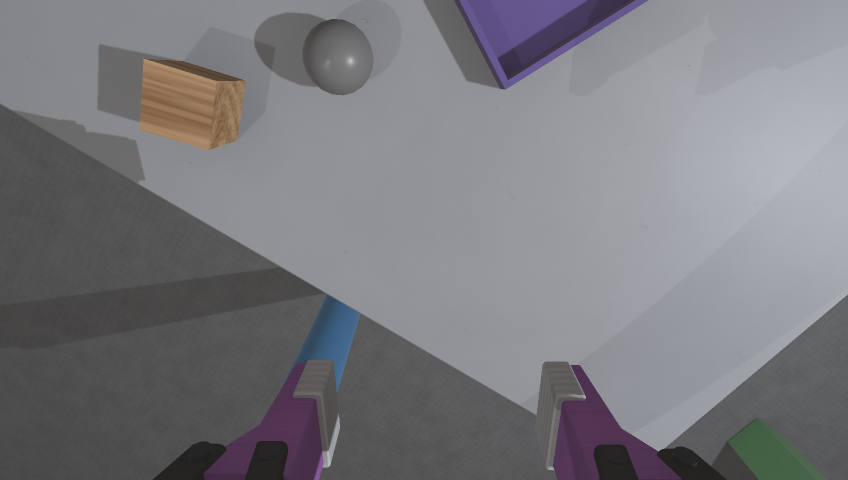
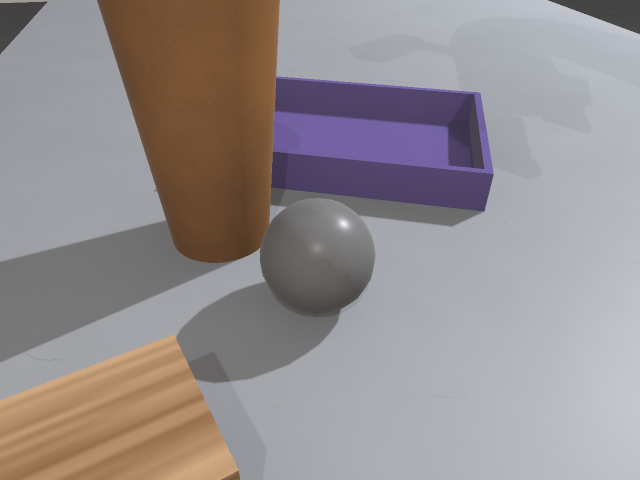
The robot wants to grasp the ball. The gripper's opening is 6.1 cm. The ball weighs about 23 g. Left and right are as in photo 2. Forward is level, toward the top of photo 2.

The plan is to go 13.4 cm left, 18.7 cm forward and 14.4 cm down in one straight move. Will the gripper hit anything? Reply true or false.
false
